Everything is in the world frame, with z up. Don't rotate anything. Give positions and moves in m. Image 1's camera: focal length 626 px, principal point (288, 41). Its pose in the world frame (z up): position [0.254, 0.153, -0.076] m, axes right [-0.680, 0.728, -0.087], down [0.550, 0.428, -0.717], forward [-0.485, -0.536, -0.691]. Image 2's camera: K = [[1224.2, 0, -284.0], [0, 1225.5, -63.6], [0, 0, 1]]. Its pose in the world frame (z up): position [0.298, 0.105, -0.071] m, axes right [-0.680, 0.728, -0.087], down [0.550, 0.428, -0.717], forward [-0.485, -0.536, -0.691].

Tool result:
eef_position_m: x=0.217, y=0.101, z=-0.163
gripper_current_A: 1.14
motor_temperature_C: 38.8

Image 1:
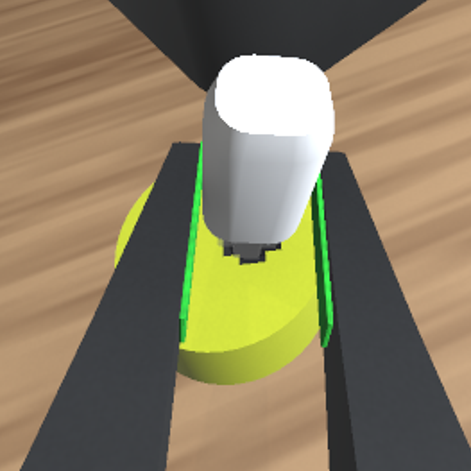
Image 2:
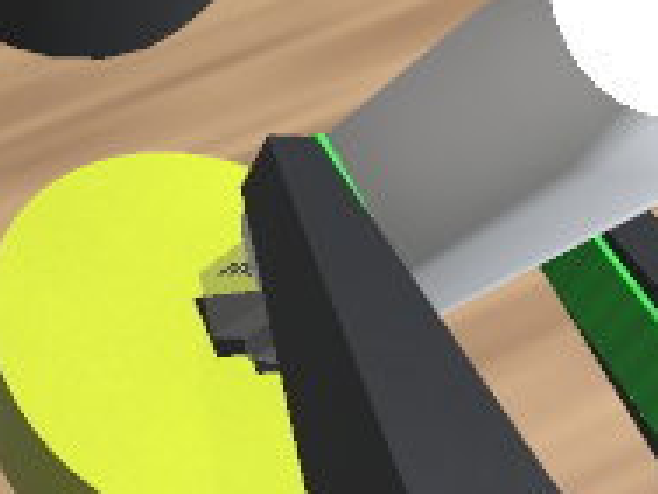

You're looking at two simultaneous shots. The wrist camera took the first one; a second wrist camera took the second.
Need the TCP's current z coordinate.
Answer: -0.163 m

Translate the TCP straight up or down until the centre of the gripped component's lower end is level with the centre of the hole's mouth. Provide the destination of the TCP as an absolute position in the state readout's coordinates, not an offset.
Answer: x=0.217, y=0.101, z=-0.165

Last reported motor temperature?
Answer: 38.8 C
